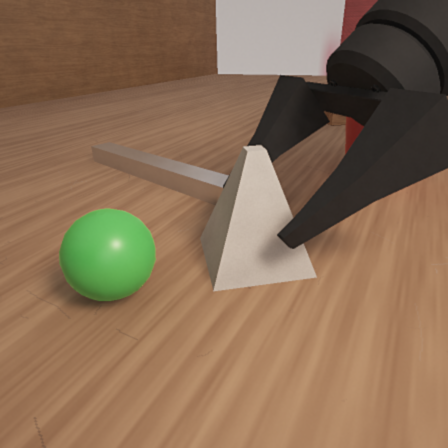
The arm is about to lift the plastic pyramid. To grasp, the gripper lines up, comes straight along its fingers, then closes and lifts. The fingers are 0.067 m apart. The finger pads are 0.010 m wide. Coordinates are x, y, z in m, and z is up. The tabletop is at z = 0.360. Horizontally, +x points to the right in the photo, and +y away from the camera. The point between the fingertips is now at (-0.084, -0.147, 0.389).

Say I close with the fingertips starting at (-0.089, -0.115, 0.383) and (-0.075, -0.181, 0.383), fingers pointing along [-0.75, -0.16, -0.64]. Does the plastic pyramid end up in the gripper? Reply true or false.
true
